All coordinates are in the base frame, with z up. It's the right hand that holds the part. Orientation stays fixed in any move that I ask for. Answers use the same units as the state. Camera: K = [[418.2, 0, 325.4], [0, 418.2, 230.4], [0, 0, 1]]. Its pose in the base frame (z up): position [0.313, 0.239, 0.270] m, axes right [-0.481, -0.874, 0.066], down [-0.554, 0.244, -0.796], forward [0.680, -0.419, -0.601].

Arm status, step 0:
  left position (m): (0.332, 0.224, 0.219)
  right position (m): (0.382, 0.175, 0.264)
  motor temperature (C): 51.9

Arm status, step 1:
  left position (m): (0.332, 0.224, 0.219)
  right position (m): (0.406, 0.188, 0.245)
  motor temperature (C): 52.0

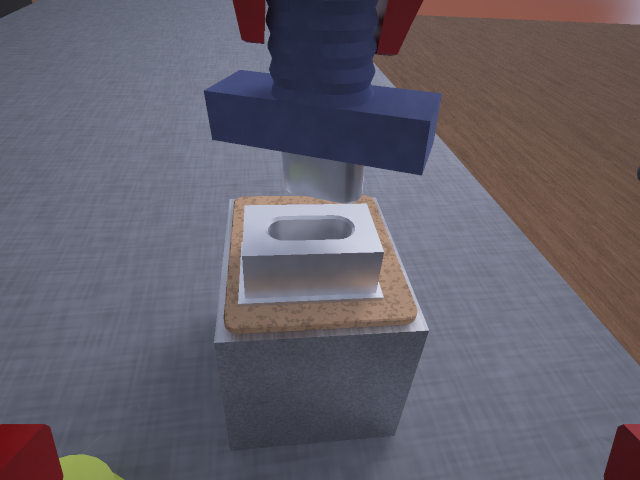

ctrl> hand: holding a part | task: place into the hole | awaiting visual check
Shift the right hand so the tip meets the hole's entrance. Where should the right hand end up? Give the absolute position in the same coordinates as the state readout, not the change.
(0.406, 0.192, 0.233)

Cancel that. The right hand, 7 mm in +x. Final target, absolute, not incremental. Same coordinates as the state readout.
(0.413, 0.188, 0.245)

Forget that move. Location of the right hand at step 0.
(0.382, 0.175, 0.264)
